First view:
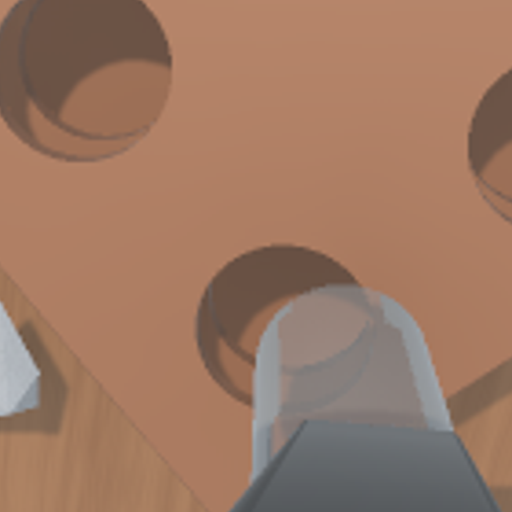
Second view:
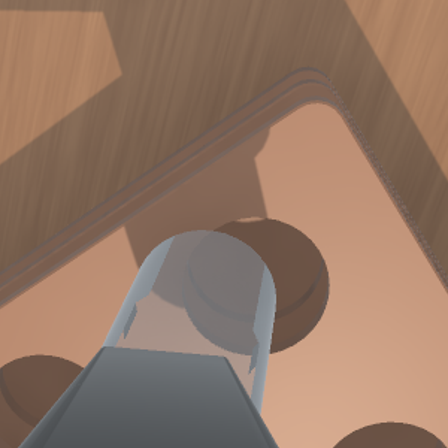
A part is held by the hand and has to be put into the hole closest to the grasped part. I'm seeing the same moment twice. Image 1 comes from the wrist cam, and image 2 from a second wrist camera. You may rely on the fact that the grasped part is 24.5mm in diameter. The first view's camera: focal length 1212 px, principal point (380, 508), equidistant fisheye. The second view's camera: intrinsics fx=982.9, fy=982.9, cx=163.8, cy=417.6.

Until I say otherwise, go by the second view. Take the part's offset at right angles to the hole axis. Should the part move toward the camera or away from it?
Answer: away
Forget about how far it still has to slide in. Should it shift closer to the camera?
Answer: No
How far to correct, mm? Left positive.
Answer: -8.7 mm
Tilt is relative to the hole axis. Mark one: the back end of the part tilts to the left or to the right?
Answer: left
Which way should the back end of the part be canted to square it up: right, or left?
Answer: It should be canted right.
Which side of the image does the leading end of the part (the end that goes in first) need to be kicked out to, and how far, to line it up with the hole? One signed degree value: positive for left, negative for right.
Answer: 4°
